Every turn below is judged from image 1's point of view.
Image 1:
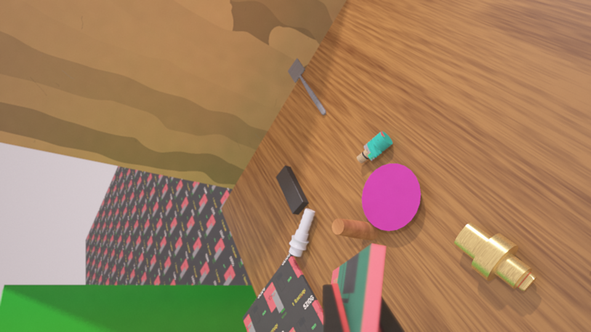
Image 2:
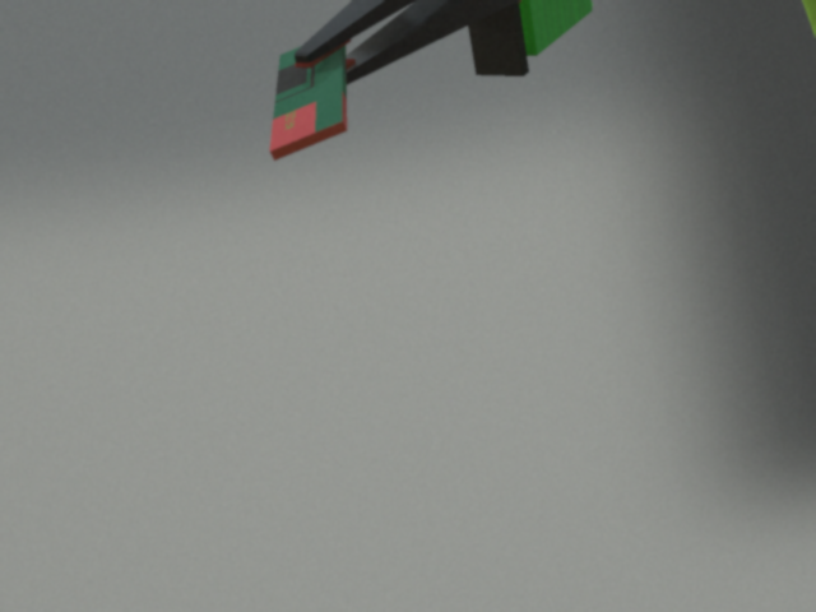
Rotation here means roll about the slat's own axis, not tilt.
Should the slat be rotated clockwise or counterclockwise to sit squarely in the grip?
Counterclockwise
